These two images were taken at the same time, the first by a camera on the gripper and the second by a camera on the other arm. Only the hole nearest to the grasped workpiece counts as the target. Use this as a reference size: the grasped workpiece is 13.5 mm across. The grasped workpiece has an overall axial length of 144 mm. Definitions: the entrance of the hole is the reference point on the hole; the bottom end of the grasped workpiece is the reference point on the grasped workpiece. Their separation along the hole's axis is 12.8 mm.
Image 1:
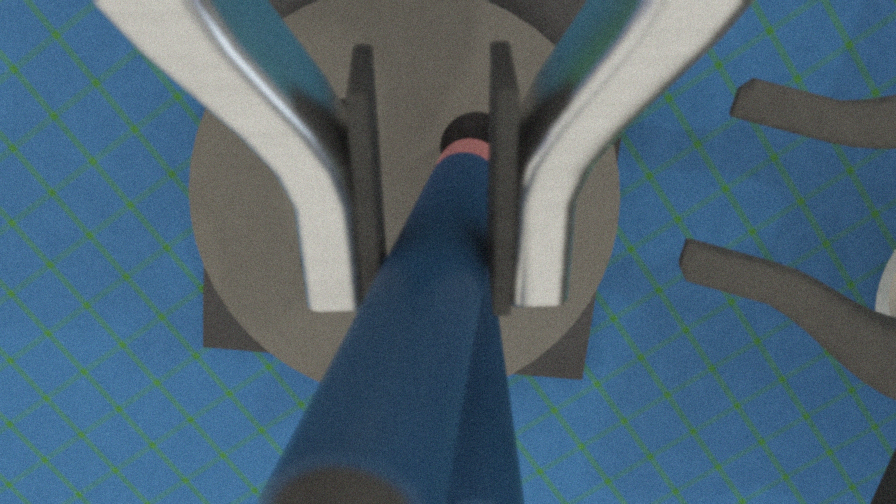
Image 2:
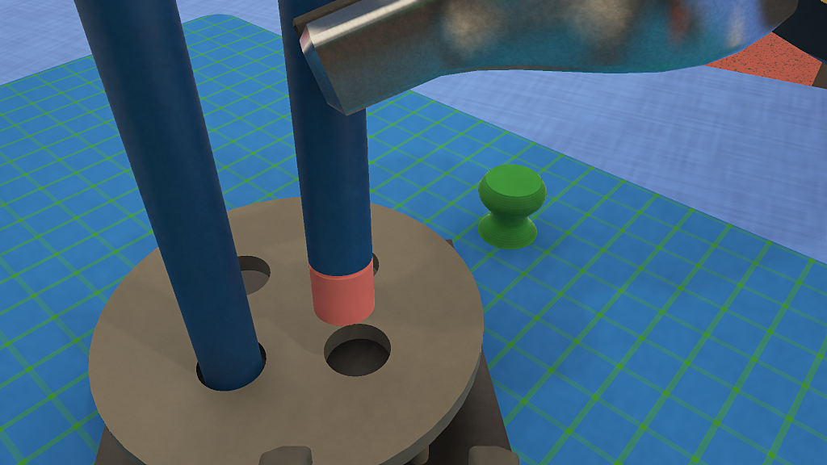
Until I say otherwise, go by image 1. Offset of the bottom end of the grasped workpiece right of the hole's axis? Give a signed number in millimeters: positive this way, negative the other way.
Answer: -1.6
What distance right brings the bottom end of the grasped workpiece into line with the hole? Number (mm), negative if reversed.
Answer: 1.6
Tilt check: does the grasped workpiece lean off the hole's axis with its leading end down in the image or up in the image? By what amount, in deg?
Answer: Down, 1 degree
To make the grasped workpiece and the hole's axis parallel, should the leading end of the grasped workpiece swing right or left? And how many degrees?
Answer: Left, 6 degrees
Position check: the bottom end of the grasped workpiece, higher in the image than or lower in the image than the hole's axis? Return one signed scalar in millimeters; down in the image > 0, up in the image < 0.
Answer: 1.9
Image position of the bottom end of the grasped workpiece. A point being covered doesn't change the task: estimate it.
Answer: (470,170)
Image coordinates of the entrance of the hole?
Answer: (476,147)
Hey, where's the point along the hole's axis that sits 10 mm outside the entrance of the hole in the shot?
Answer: (477,158)
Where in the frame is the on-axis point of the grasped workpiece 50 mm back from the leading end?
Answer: (445,242)
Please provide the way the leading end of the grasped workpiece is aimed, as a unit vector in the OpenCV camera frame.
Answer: [0.10, -0.30, 0.95]
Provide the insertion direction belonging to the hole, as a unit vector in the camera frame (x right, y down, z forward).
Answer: [0.00, -0.33, 0.95]
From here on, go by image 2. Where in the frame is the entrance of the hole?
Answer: (357,349)
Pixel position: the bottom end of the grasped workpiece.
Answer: (344,308)
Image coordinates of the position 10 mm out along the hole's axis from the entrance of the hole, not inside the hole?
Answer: (354,320)
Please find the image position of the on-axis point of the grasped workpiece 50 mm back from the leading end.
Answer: (327,96)
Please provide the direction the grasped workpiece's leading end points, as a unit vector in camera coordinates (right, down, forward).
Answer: [0.00, 0.83, 0.56]
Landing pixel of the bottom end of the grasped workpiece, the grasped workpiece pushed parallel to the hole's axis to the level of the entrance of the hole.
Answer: (348,345)
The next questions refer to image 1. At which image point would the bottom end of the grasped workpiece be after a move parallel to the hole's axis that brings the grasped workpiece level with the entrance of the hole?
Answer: (469,156)
